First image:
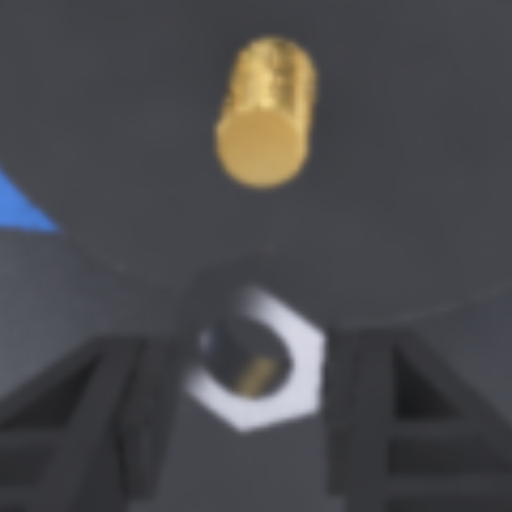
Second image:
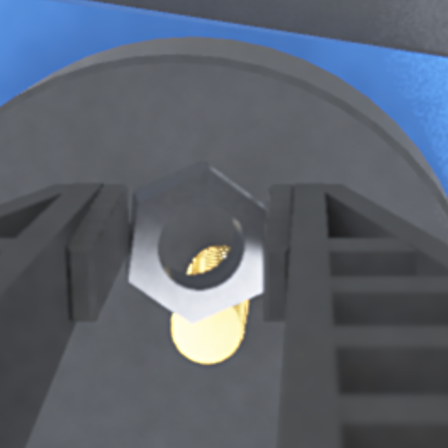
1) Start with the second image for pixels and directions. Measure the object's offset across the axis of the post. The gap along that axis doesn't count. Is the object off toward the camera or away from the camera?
toward the camera

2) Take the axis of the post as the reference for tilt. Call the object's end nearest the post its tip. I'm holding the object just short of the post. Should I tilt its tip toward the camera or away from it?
Toward the camera.

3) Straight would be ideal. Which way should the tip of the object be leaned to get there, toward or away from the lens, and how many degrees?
Toward the lens, 7.0°

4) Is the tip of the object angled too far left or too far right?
Too far left

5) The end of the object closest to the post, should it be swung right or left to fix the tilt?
It should be swung right.

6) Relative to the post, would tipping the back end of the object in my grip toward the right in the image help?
No

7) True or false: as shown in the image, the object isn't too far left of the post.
False
